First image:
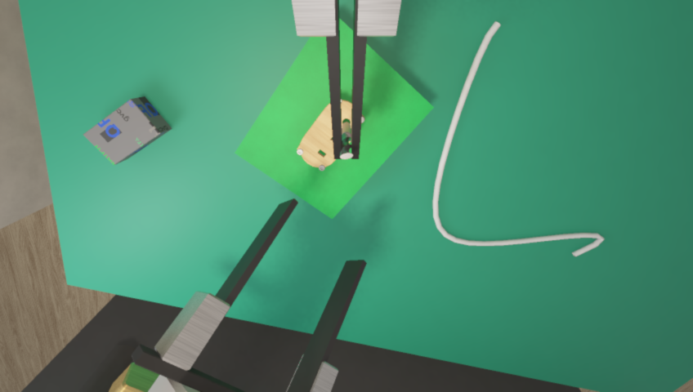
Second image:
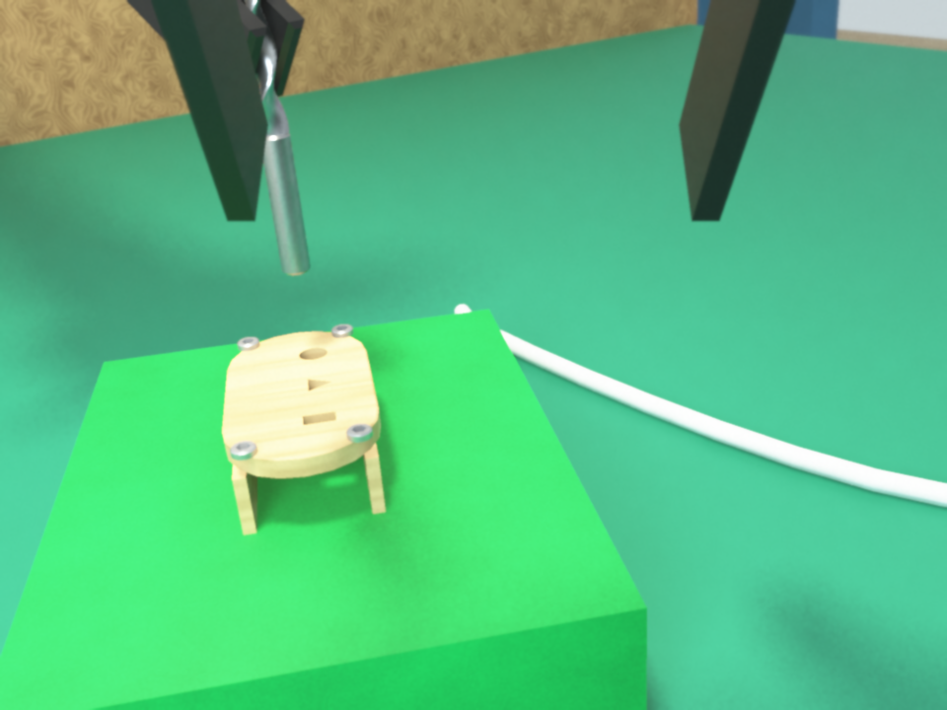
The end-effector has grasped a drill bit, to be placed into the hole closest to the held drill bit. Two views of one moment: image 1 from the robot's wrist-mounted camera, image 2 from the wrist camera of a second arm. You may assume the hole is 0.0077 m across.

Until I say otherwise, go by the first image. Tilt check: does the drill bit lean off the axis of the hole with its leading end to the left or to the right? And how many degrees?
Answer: 0.4° right
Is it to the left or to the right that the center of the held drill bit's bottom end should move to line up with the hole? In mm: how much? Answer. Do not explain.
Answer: 0.1 mm right
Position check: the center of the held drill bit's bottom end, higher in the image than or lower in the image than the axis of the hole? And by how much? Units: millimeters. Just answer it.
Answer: 1.5 mm higher
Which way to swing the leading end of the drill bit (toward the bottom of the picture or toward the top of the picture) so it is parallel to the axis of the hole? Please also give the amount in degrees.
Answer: 0.2° up
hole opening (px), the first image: [346, 122]
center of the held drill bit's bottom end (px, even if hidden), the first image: [346, 126]
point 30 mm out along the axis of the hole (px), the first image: [346, 130]
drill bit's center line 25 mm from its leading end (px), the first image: [346, 133]
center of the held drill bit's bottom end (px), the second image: [296, 271]
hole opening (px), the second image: [313, 353]
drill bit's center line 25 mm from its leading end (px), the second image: [281, 177]
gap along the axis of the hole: 23.6 mm
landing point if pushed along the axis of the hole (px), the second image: [309, 352]
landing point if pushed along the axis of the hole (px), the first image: [346, 120]
